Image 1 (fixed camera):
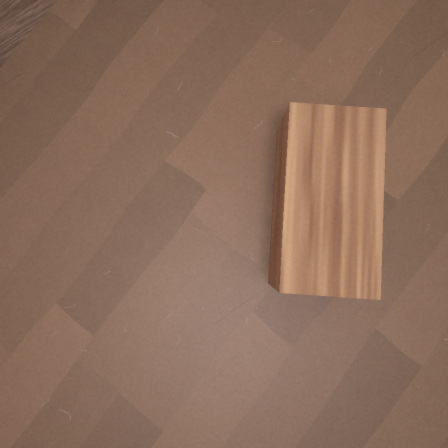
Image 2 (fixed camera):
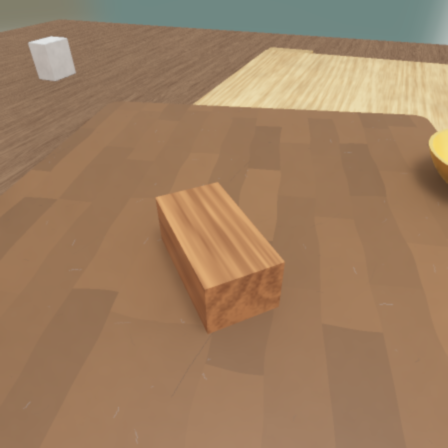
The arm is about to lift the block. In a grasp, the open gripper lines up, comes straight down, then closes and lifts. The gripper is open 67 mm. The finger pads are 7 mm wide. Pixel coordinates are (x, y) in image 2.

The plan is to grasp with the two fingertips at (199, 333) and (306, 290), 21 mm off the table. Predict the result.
The fingers miss it, and close on air.
